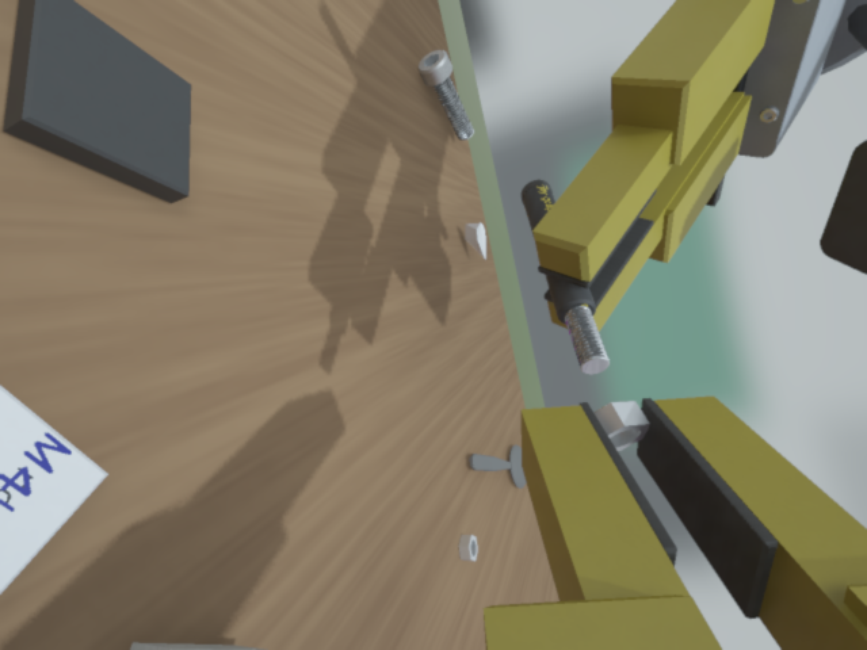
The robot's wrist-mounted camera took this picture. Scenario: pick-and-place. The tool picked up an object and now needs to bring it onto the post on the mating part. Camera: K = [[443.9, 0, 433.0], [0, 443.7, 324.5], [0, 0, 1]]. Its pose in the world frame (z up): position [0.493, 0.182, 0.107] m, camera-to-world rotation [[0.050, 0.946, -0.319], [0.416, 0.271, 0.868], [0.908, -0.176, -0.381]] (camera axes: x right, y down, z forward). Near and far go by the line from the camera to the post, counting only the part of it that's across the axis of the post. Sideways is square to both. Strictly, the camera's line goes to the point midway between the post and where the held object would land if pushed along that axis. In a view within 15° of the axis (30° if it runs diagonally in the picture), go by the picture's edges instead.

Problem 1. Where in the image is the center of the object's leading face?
(609, 415)
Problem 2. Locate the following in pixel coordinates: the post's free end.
(595, 366)
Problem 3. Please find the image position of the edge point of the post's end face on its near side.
(592, 358)
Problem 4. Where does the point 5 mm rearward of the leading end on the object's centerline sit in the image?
(622, 438)
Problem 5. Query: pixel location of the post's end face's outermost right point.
(609, 362)
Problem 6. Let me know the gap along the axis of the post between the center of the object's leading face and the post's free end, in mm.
11 mm
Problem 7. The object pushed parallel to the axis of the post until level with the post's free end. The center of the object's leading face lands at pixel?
(593, 370)
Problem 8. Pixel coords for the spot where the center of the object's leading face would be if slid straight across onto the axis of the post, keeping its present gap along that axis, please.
(610, 411)
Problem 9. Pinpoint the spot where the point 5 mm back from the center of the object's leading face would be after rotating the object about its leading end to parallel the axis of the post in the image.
(617, 439)
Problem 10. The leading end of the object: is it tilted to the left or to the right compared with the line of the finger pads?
left
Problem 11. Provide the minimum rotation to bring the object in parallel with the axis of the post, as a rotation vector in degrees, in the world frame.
[4, 9, -4]
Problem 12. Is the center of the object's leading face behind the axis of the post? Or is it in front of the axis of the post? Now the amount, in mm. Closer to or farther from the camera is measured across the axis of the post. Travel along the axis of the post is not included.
behind, 1 mm
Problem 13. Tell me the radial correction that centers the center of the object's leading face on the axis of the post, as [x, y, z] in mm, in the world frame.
[-0.5, -1.0, 0.4]
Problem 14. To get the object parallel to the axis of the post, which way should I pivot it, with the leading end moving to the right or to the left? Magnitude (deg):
right, 10.0°
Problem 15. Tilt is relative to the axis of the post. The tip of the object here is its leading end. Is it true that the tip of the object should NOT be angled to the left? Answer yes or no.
yes
